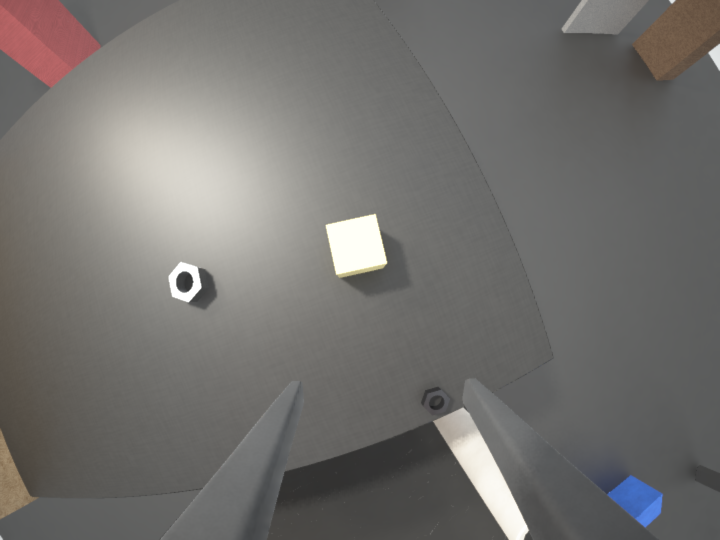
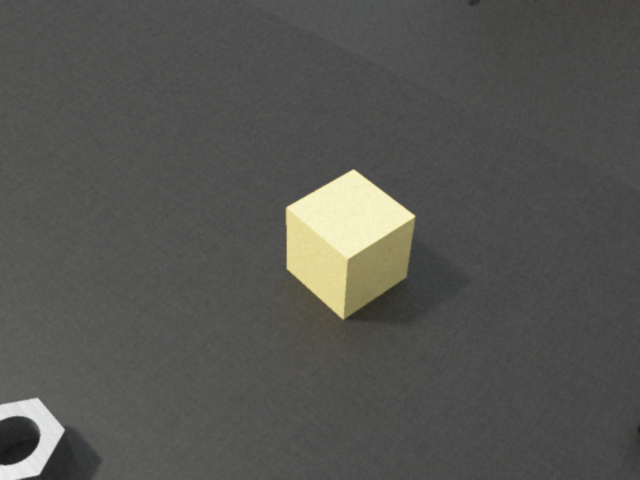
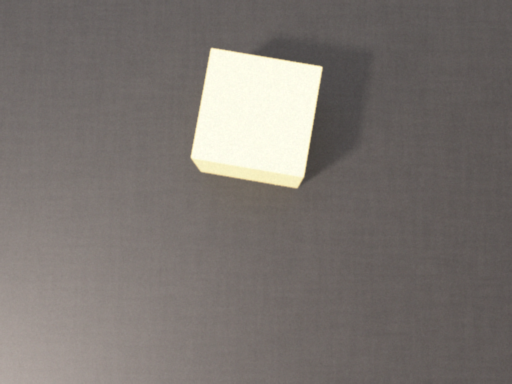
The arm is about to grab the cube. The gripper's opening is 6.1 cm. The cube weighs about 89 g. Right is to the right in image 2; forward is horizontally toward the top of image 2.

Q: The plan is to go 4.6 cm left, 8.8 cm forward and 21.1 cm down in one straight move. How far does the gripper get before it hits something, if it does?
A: About 18.8 cm
